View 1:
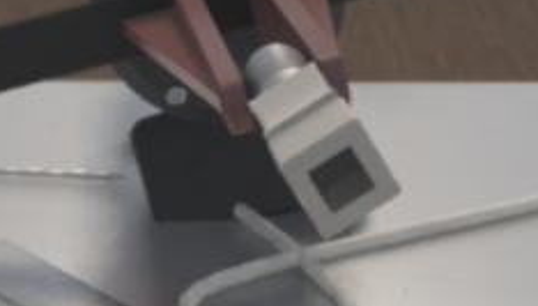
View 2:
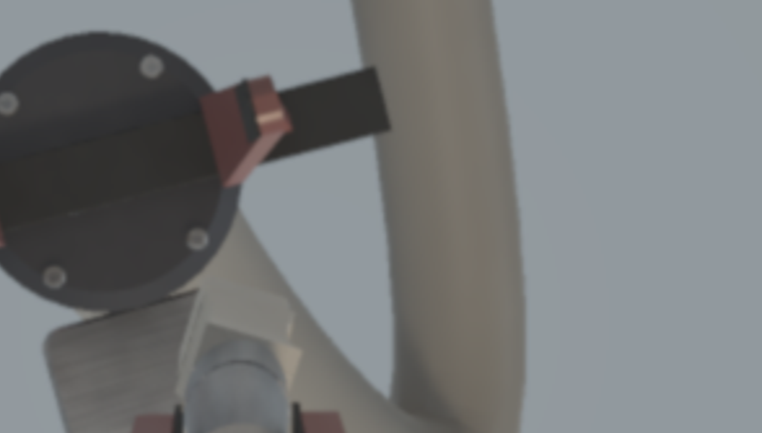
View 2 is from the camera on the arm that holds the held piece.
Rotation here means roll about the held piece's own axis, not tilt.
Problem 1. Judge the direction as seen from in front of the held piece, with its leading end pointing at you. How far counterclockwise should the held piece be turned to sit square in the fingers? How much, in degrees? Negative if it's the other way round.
-18
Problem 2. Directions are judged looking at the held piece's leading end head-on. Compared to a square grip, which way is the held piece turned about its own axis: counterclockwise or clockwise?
counterclockwise
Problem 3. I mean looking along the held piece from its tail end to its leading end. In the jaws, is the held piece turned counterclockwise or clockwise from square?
clockwise
